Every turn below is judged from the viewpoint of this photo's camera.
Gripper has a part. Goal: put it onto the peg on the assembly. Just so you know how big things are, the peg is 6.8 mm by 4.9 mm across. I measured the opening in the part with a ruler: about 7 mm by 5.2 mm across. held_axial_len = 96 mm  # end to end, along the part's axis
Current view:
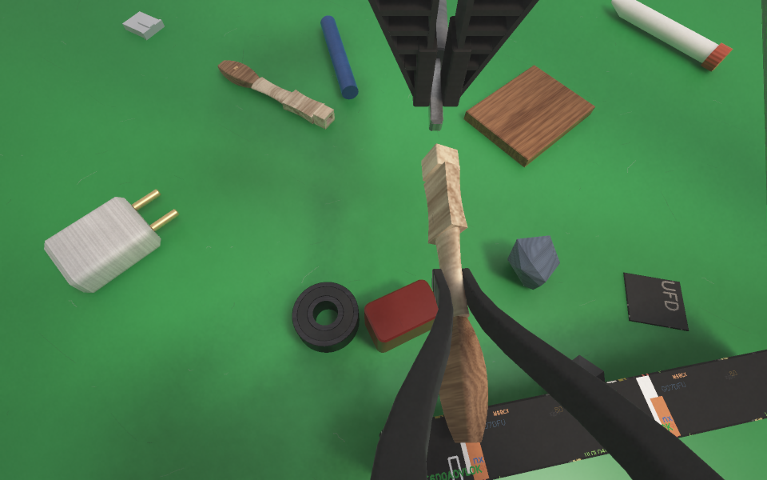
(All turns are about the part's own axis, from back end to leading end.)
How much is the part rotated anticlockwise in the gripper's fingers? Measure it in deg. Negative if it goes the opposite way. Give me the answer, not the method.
-25
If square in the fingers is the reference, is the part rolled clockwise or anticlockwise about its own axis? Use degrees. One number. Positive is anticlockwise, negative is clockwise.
-25
